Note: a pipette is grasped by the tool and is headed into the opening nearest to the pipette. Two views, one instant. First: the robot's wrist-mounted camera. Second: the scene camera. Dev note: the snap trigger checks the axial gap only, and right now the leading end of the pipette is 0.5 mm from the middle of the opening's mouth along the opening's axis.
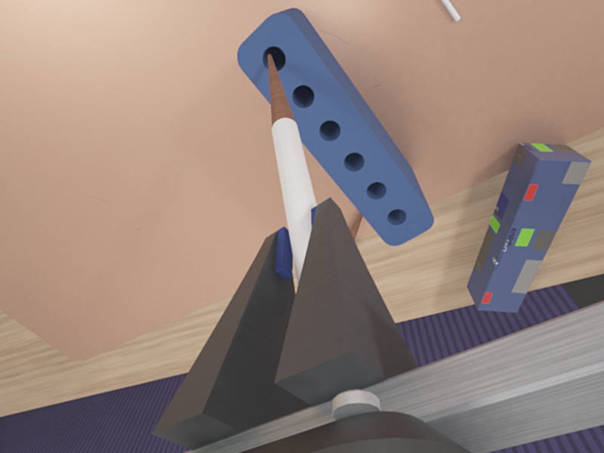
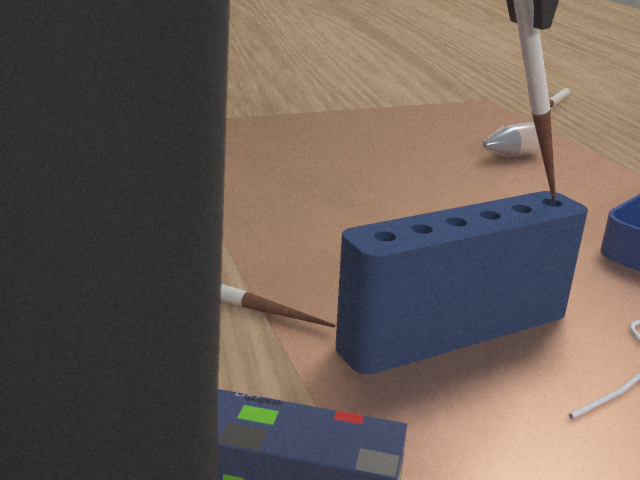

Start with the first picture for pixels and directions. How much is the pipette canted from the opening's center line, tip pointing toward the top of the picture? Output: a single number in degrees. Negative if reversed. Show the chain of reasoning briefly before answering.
Tip at (269, 56)
50 mm back along its center line: (283, 123)
If it were straight, that would be at (245, 79)
The difference has a component of 45.7 px toward the bottom of the picture
At about 3.09 px/mm, that's 45.7 / 3.09 = 14.8 mm
Its tail end leans asin(14.8 / 50) = 17° that way, so its tip points toward the top of the picture
So: 17

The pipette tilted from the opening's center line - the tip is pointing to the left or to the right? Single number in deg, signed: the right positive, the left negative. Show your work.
Tip at (269, 56)
50 mm back along its center line: (283, 123)
If it were straight, that would be at (245, 79)
The difference has a component of 33.4 px to the right
At about 2.98 px/mm, that's 33.4 / 2.98 = 11.2 mm
Its tail end leans asin(11.2 / 50) = 13° that way, so its tip points to the left
So: -13

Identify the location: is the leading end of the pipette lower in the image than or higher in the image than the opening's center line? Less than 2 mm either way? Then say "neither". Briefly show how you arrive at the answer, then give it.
Tip at (269, 56), opening at (274, 59)
Gap along the axis ≈ 0.5 mm
Pushed straight in, it lands at (269, 56)
Its miss has a component of 3.0 px toward the top of the picture
Scale that way ≈ 2.51 px/mm
Offset = 3.0 / 2.51 = 1.2 mm
So: neither
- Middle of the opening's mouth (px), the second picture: (552, 202)
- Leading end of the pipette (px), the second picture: (554, 200)
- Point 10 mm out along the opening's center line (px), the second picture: (555, 184)
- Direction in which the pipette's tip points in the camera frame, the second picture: [0.30, 0.77, 0.56]
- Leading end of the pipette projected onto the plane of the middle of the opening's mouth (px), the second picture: (554, 201)
